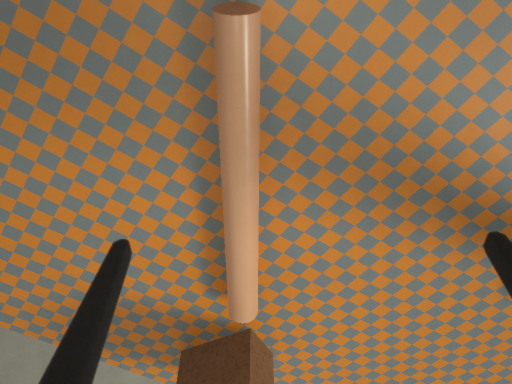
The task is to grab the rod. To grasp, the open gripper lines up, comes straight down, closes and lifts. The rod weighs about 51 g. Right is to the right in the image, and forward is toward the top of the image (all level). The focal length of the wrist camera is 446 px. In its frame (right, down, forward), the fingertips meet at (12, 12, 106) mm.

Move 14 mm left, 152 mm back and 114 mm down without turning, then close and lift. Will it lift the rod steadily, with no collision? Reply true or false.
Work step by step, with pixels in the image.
Open fingertips: (188, 292) and (317, 290)
Their height above the table: 7 mm
Way in: clear.
The fingers overlap it by 13 mm from their tips.
Width at the pads: 18 mm
Once gripped, the pads press on it head-on.
Weight: about 51 g
Center of mass: (240, 196), 80 mm horizontally from the middle of where it's gripped
The pads can hold that.
Answer: true
